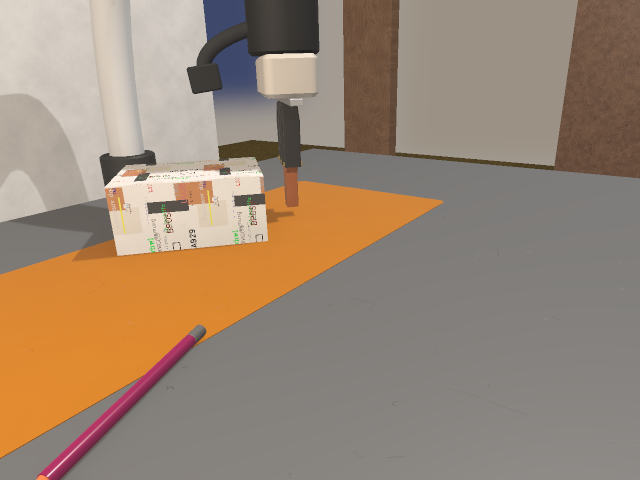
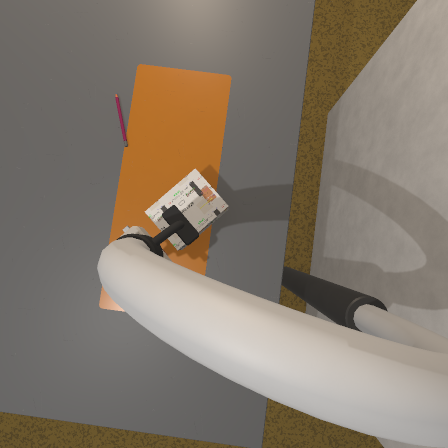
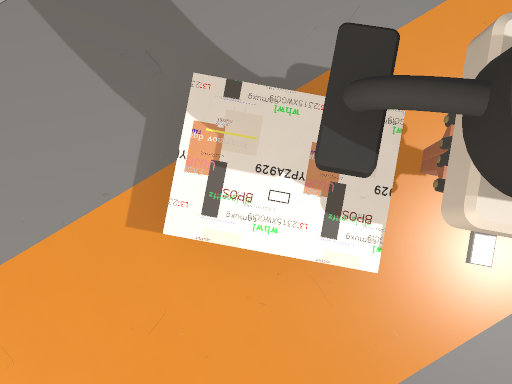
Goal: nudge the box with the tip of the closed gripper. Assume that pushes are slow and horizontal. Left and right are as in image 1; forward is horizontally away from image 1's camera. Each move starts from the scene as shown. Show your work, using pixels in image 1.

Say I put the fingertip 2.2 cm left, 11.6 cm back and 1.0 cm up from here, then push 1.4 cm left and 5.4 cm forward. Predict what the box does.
Center of mass: (193, 201)
Path: (257, 231) to (249, 213)
Looking along the push, its line passes 5.1 cm right of the center of mass.
Pushing on the right turns it counterclockwise.
Answer: It slides, and turns counterclockwise by about 20° (seen from above).

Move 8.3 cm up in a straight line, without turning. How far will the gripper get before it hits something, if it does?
Path of the gripper's tip: (291, 204) to (287, 126)
Height above the table: 1.0 cm to 9.3 cm
Nothing is in the way.
Answer: All the way
